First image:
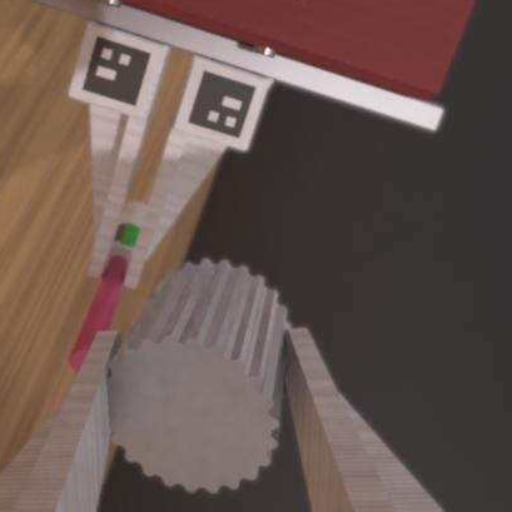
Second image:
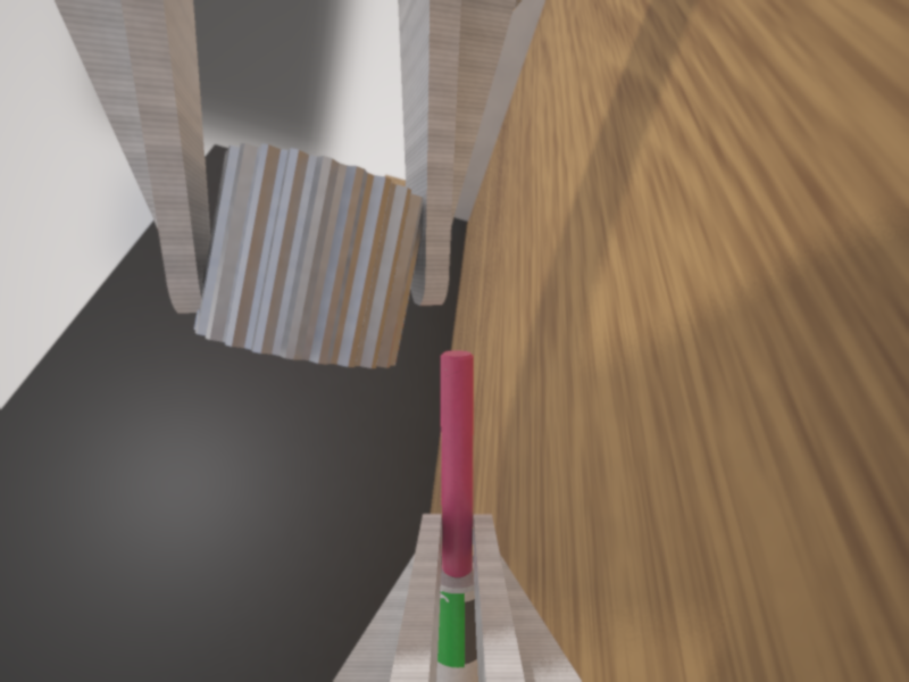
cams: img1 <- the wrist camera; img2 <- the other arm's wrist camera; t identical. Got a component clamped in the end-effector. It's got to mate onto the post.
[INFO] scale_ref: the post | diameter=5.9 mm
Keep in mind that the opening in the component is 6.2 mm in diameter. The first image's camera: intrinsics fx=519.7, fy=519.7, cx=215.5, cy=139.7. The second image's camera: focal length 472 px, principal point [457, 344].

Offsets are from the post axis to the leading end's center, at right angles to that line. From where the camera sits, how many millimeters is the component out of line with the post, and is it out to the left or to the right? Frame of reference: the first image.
24 mm, to the right
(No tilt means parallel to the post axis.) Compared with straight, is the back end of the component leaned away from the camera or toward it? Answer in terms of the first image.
Away from the camera
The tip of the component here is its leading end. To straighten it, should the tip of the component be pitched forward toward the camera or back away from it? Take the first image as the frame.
The tip should be pitched back away from the camera.
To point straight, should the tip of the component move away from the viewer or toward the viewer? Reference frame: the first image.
away
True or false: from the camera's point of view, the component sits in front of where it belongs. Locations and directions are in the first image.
True
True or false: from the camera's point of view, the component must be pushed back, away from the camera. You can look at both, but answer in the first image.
True
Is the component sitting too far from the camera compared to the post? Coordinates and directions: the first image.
No
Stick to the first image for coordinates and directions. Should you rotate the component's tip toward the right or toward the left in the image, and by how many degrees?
Toward the left, 12.8°
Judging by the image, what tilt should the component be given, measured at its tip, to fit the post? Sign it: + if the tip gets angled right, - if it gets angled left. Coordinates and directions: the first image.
-12.8°
